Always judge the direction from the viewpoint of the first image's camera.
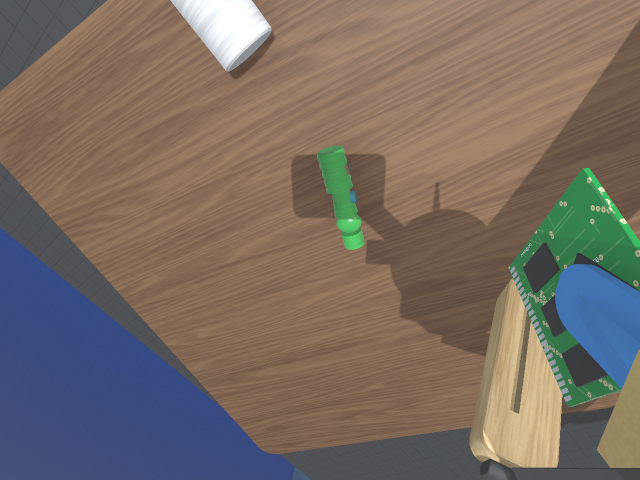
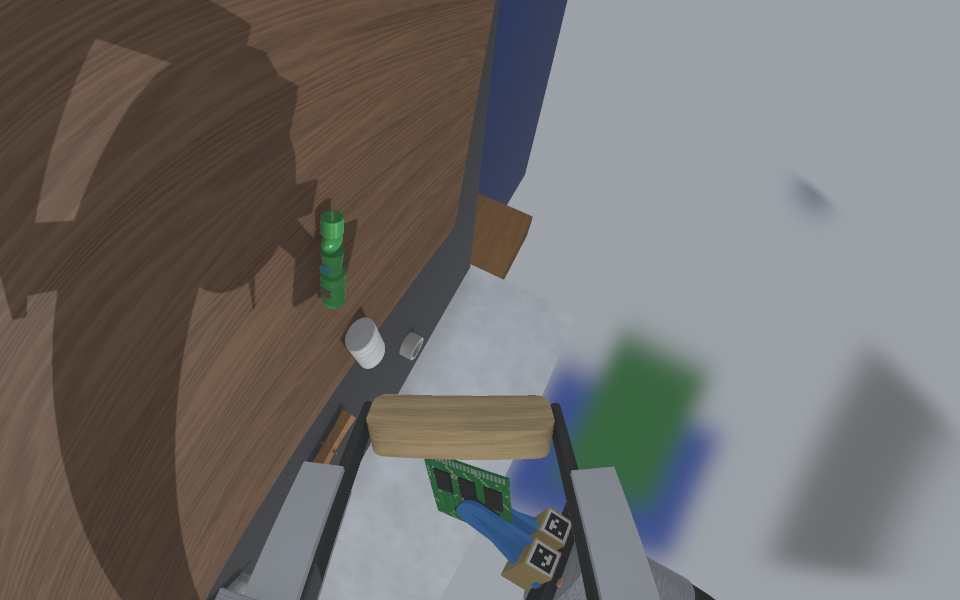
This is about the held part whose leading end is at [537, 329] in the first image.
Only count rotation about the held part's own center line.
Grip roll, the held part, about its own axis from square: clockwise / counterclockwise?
Counterclockwise
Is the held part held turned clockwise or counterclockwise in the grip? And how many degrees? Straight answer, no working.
Counterclockwise, 4.9°
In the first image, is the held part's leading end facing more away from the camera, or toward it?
Away
